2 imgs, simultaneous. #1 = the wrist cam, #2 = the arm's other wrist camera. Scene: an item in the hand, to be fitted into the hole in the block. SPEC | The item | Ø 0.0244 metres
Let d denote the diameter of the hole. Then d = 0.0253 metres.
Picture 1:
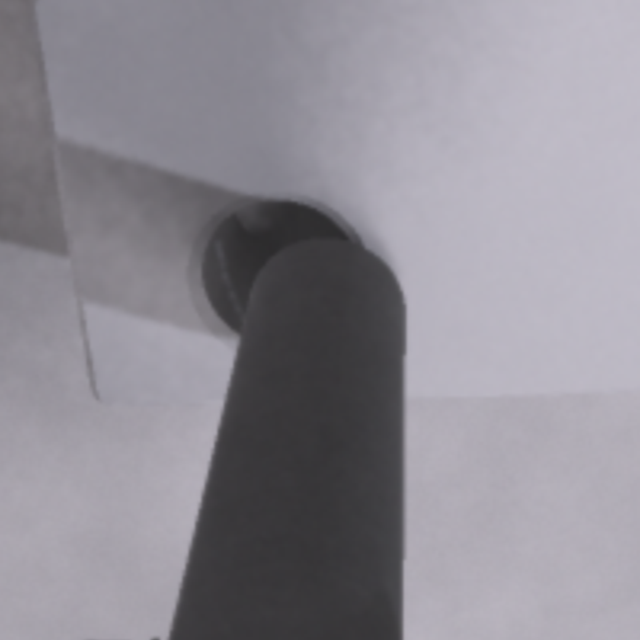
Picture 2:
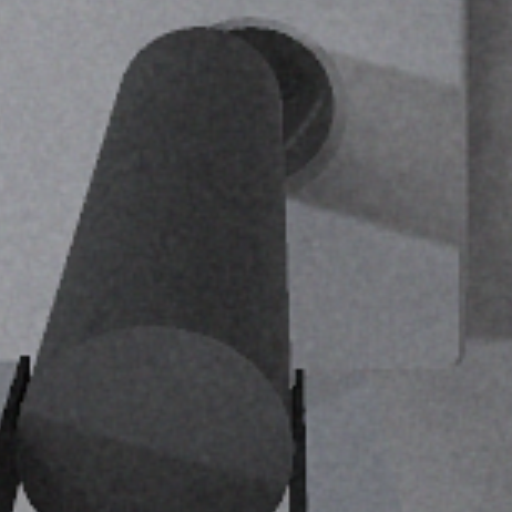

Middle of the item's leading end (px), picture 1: [327, 312]
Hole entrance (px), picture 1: [280, 281]
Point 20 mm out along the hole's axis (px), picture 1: [270, 334]
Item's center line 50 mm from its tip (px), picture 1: [308, 473]
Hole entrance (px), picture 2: [252, 111]
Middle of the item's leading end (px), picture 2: [199, 107]
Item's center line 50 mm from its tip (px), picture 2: [183, 231]
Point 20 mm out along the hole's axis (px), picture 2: [250, 153]
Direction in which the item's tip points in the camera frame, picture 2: [-0.02, -0.36, 0.93]
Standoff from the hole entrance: 6 mm
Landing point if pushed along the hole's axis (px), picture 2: [201, 95]
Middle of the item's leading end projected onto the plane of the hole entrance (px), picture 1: [329, 296]

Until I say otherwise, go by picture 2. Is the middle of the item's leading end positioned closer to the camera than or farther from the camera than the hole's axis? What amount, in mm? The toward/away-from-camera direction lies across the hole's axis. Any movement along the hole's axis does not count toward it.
Closer, 2 mm

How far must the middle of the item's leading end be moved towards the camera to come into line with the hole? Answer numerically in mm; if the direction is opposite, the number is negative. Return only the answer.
-2

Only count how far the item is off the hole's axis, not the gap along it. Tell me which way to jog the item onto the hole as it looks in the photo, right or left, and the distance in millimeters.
Right, 8 millimeters

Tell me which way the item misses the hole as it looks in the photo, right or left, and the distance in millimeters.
Left, 8 millimeters

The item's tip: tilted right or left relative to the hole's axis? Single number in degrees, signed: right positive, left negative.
0.0
